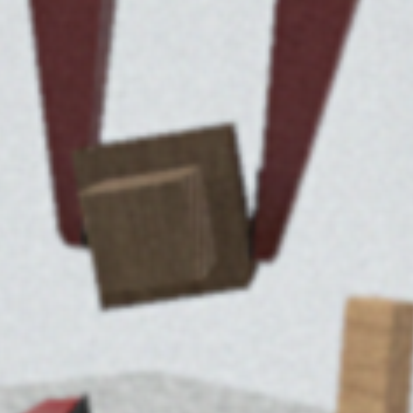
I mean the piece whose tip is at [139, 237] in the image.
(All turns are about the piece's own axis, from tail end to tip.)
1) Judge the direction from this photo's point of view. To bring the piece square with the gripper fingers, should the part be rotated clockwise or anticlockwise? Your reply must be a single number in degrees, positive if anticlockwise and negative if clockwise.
-13

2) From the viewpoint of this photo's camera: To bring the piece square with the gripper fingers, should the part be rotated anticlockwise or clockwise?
Clockwise

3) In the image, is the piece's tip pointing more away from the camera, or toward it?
Toward
